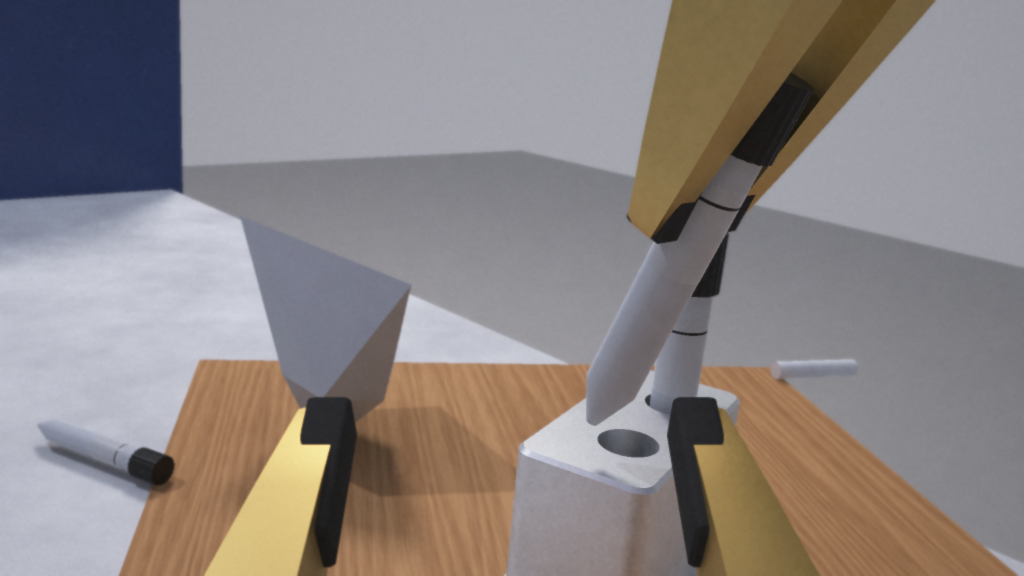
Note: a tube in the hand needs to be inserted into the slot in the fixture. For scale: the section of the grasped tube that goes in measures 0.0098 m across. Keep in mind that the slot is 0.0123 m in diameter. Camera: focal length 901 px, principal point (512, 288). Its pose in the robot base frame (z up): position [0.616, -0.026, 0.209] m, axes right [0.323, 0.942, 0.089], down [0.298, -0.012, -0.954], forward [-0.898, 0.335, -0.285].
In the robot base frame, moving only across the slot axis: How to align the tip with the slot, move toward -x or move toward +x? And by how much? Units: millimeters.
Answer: 3.7 mm -x
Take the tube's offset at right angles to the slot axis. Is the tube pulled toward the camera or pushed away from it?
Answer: pulled
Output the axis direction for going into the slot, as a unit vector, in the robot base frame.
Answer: [0.00, 0.00, -1.00]
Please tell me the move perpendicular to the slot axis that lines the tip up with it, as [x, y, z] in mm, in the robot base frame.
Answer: [-3.7, 10.3, 0.0]
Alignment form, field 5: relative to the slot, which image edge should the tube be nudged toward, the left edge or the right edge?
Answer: Right edge
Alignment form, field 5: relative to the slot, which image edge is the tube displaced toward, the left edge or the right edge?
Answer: Left edge
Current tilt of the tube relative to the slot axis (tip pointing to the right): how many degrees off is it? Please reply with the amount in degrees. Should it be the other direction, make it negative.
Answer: -18
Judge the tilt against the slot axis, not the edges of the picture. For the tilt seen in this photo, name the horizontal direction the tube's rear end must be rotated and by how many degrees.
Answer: Left, 18°
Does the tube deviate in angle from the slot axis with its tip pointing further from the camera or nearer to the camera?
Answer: Further
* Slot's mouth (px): (628, 442)
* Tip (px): (592, 421)
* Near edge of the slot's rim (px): (627, 456)
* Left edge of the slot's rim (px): (597, 438)
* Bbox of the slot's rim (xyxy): [597, 429, 659, 457]
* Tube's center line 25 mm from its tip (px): (648, 313)
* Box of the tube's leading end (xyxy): [586, 416, 598, 425]
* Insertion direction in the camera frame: [-0.09, 0.95, 0.29]
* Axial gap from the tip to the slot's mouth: 7.1 mm
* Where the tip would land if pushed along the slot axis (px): (587, 455)
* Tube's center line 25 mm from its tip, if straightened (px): (608, 293)
